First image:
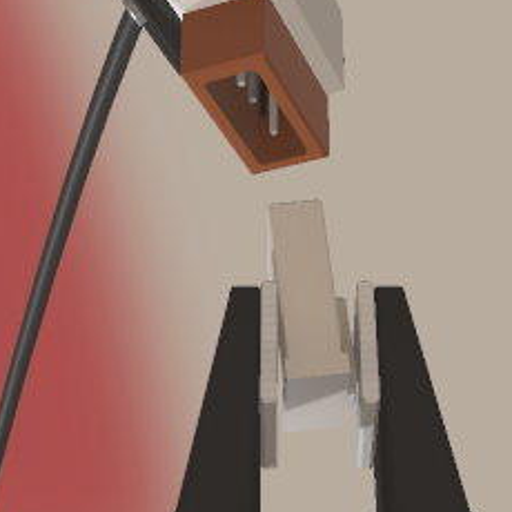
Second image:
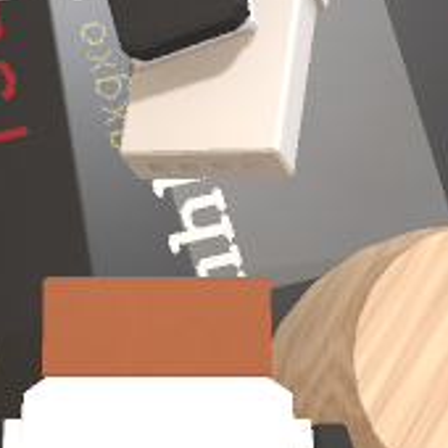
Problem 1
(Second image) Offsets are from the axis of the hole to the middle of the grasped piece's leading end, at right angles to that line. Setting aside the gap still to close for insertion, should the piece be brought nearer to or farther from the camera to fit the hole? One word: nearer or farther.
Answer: nearer
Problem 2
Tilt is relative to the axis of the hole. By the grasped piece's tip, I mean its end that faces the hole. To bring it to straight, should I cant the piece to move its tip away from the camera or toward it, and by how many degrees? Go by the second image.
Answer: Tip away from the camera, 4°
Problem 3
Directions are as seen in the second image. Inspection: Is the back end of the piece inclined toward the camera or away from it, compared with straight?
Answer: The back end is inclined 4° away from the camera.
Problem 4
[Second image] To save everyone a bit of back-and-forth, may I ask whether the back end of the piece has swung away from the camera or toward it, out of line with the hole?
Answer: Away
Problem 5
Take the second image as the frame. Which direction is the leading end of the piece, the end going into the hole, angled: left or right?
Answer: left
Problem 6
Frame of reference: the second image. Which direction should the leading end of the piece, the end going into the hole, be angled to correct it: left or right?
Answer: right
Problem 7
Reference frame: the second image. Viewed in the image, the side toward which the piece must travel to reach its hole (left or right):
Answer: Left
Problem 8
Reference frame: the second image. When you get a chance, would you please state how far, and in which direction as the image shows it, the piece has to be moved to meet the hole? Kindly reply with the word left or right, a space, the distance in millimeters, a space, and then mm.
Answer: left 4.5 mm
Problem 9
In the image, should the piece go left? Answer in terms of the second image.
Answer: Yes
